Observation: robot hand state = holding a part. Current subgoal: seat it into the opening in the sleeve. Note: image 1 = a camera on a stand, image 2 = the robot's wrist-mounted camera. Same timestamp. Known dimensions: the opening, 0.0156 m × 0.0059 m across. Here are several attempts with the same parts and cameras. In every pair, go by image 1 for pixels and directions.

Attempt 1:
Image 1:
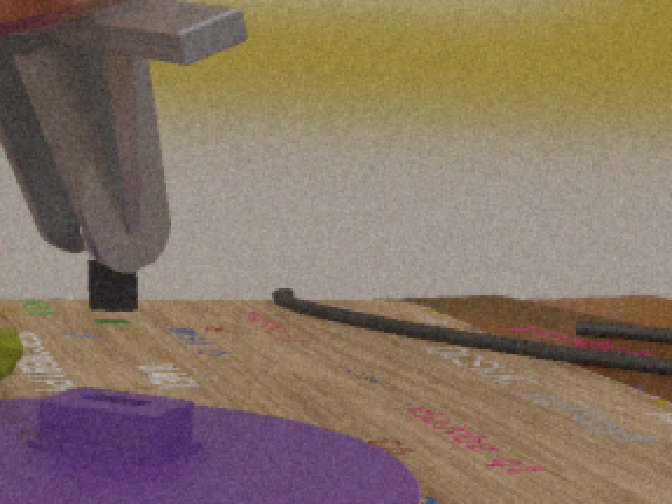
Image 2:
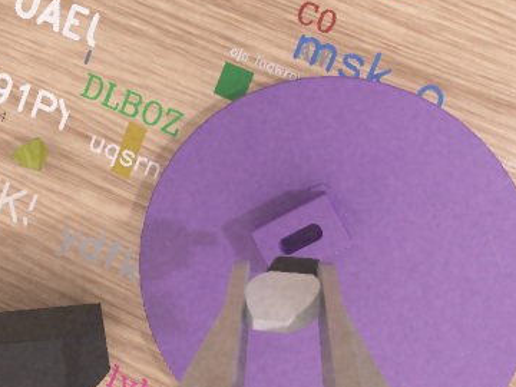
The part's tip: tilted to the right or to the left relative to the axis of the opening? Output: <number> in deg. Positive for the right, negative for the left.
4
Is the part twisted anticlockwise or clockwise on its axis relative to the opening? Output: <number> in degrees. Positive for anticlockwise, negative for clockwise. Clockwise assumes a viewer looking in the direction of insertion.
-29
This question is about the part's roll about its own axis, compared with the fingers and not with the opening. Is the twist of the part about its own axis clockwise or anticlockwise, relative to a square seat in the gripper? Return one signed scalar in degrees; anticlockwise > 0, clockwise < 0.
0
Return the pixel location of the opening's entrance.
(116, 399)
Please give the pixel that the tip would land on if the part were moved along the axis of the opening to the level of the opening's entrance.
(111, 401)

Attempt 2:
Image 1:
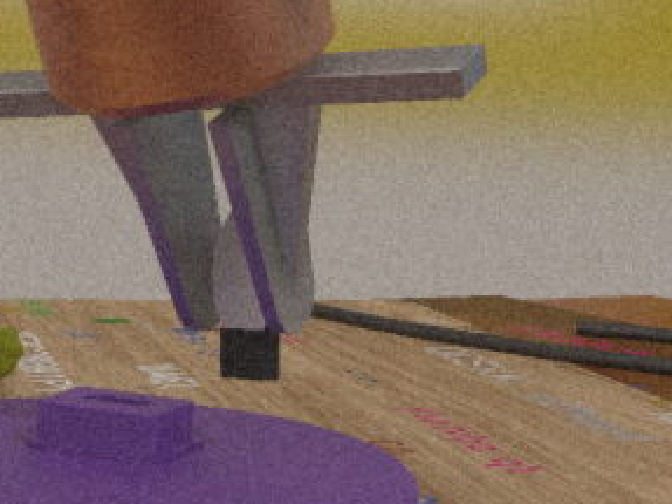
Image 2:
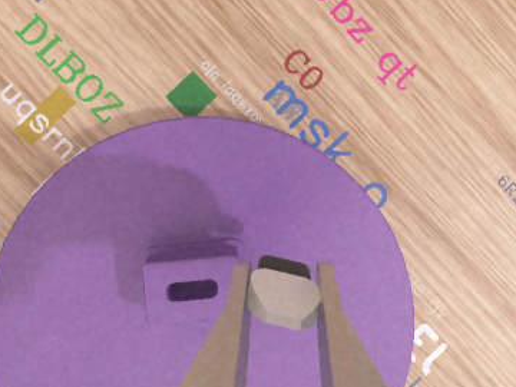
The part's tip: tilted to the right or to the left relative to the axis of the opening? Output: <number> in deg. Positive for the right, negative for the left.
2
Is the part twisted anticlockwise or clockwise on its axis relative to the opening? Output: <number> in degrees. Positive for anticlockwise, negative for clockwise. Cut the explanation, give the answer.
-17
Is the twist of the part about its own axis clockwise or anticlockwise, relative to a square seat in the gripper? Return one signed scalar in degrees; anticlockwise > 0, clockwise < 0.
-12
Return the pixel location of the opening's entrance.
(116, 399)
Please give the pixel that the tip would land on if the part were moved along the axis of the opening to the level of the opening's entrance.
(248, 409)

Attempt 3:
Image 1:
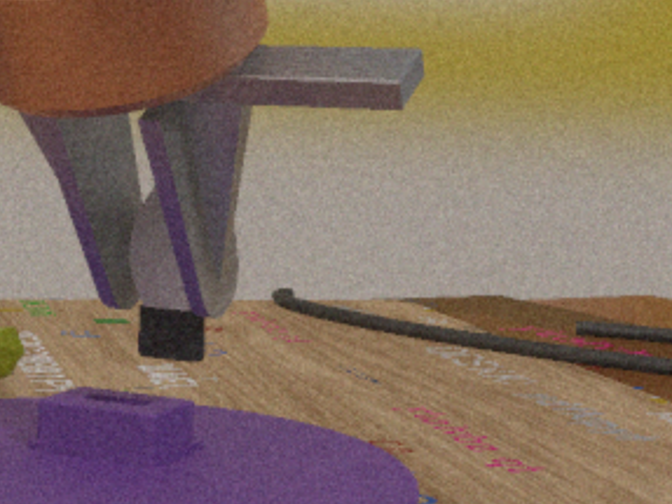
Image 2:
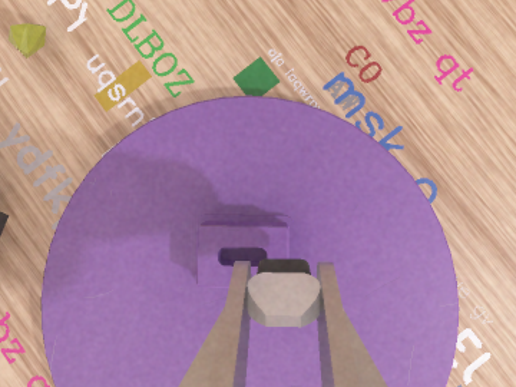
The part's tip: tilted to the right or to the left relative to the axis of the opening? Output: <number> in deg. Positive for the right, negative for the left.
1
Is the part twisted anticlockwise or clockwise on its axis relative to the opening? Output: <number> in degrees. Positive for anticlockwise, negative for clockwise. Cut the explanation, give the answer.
0
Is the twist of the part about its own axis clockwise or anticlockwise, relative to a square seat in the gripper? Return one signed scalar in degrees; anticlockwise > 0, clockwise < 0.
0
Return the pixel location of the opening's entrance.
(116, 399)
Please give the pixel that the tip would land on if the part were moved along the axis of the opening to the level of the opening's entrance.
(170, 406)

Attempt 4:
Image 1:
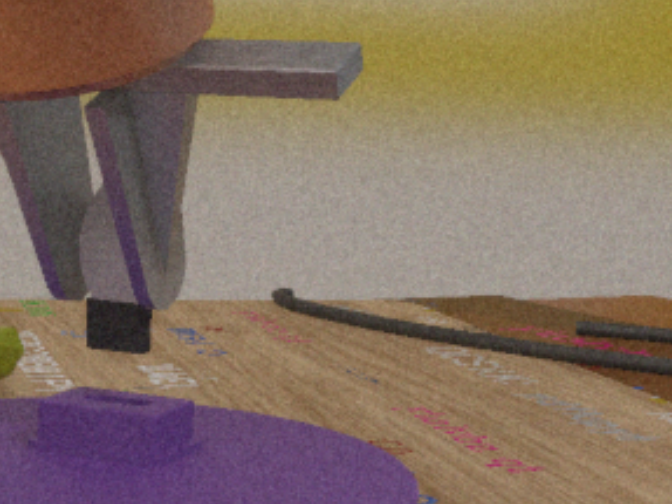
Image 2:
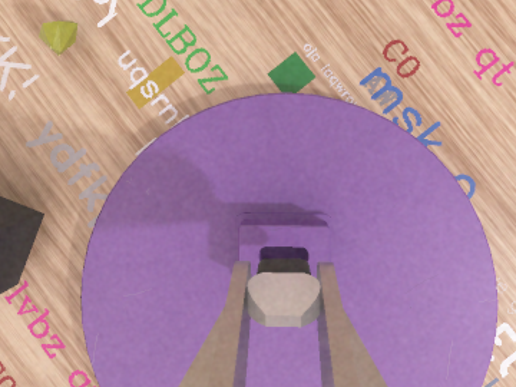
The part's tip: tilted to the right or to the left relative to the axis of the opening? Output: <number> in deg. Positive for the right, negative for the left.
0
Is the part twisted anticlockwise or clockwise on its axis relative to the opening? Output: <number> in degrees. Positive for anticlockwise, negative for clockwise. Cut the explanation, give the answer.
0
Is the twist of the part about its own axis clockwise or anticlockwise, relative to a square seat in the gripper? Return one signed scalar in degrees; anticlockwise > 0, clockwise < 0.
0
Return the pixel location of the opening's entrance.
(116, 399)
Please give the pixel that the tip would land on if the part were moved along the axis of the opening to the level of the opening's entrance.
(116, 399)

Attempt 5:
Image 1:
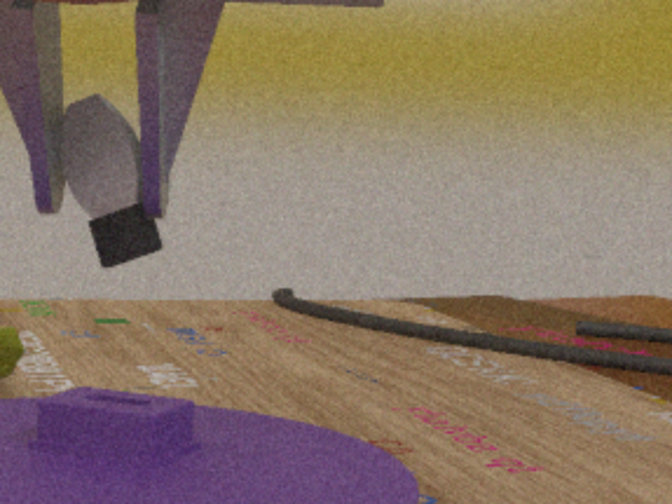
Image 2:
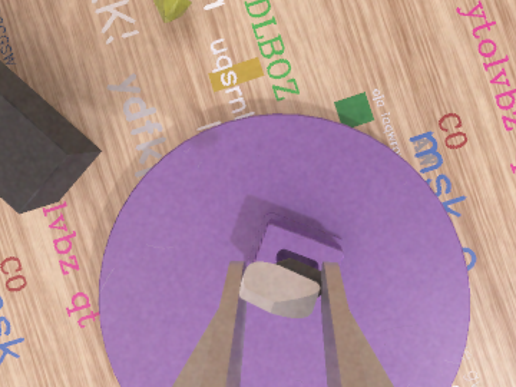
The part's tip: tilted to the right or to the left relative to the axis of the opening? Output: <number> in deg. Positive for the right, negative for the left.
19
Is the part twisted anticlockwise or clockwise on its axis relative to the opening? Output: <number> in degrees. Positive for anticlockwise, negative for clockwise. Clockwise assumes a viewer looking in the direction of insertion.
3
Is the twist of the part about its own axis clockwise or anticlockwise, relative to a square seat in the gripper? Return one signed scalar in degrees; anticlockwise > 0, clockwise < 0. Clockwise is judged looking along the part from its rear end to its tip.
-19
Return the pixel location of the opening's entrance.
(116, 399)
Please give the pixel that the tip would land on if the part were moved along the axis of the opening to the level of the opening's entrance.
(129, 395)
